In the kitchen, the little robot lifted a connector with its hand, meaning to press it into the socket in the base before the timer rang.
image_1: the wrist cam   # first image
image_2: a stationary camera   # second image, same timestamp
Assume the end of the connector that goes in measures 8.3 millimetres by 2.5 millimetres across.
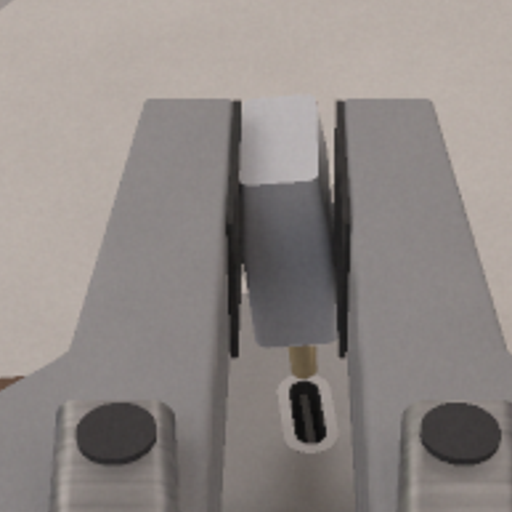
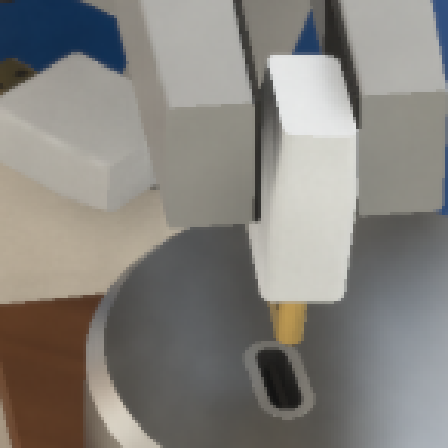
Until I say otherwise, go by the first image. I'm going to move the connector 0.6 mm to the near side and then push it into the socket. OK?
Not yet. Tilt the connector's rear end 3.2 degrees right, pivoting on its lower end. Twist it 6.0 degrees counterclockwise, as seen from its rear end. Then make that move, and guide it straight in.
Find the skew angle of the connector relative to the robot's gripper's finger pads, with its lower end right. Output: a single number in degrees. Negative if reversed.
5.4
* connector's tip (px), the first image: (304, 349)
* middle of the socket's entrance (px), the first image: (307, 412)
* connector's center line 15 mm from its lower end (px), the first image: (289, 224)
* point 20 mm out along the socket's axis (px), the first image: (300, 248)
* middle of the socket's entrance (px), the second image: (278, 378)
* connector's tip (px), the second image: (284, 318)
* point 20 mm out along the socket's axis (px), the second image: (289, 204)
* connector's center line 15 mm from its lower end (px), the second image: (301, 181)
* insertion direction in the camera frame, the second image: [-0.04, 0.86, 0.51]
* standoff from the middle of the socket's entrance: 7.6 mm
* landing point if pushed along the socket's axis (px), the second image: (280, 383)
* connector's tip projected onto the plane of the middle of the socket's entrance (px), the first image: (306, 407)
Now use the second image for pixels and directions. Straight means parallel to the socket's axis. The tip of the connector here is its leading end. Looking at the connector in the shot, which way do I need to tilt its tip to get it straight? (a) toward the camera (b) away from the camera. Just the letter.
b
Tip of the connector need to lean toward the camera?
No
